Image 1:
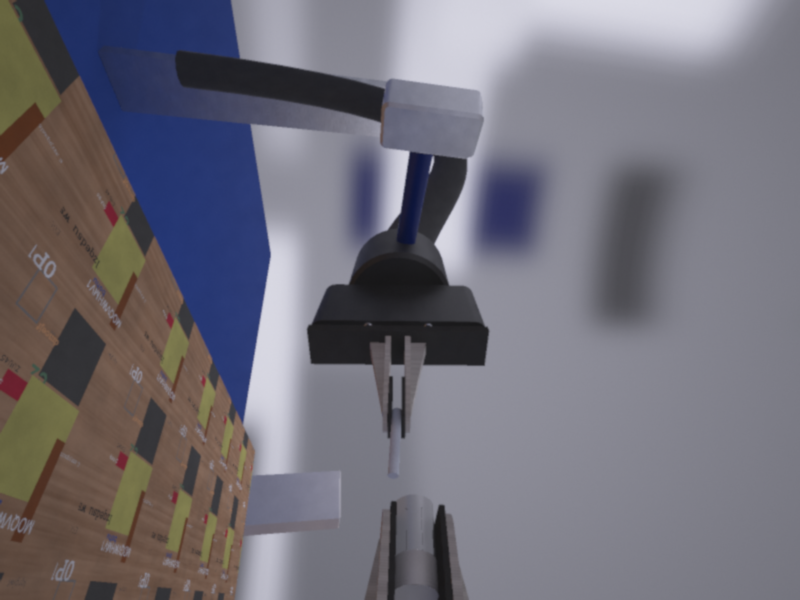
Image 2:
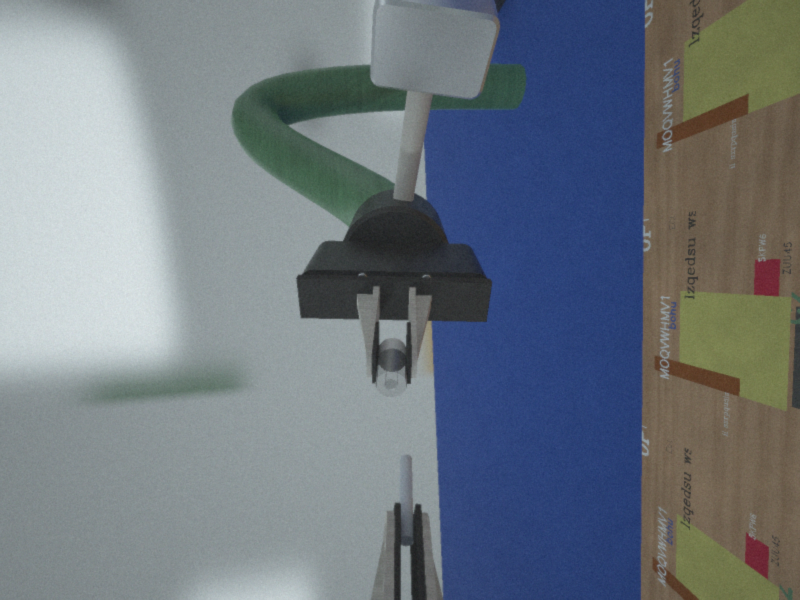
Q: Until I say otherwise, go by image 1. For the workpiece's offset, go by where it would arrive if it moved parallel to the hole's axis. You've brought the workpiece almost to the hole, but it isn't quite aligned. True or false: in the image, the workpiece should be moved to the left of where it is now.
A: False
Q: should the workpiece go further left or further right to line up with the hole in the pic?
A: further right
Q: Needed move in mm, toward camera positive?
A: 14.8 mm
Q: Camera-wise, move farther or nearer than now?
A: Nearer
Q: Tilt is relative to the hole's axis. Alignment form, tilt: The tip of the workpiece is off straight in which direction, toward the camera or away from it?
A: The tip is off straight by 6° away from the camera.
